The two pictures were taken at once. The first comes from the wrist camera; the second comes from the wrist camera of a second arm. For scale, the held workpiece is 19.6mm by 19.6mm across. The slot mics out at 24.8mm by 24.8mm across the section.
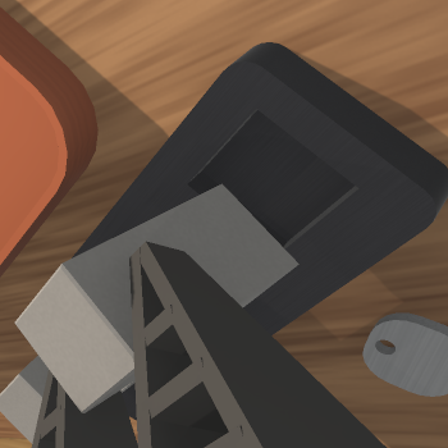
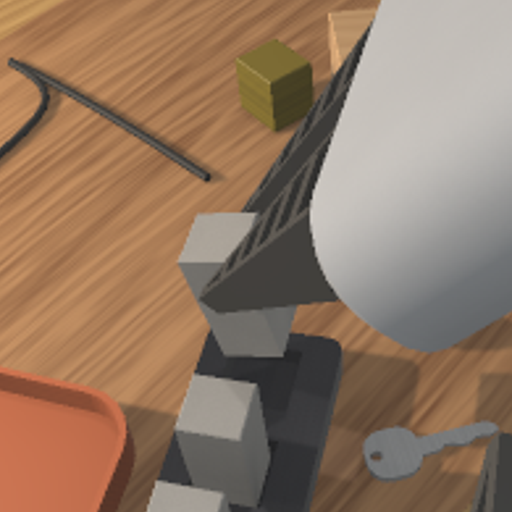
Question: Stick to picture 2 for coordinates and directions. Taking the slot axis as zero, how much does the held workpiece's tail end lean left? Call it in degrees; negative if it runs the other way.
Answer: 11

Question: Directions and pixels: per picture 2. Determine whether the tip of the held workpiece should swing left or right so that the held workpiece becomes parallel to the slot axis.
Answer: Left

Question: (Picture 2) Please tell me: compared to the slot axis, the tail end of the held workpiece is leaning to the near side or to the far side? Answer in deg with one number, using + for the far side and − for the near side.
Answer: 4

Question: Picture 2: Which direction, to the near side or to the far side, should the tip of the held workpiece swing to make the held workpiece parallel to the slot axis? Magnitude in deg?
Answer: Far side, 4°

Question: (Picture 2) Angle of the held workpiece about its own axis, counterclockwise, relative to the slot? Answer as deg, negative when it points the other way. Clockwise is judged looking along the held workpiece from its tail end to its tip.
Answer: 0

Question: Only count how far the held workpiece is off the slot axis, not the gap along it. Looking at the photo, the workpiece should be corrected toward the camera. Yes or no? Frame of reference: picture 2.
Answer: No

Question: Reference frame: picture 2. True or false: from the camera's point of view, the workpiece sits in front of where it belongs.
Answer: True

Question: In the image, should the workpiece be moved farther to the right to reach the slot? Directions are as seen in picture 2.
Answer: No

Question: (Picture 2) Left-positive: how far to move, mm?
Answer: 3.0 mm

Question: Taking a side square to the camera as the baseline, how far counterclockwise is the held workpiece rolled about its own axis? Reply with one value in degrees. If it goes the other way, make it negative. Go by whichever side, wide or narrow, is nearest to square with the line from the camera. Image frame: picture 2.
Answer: -33
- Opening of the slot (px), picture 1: (265, 186)
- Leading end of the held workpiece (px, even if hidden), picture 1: (228, 251)
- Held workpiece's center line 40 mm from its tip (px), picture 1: (88, 332)
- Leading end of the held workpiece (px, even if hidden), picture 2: (261, 332)
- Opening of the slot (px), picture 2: (259, 375)
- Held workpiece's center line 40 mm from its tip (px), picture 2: (222, 246)
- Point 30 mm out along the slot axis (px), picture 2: (249, 321)
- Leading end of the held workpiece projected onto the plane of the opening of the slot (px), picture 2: (268, 376)
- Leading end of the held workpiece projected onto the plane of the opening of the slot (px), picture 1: (278, 195)
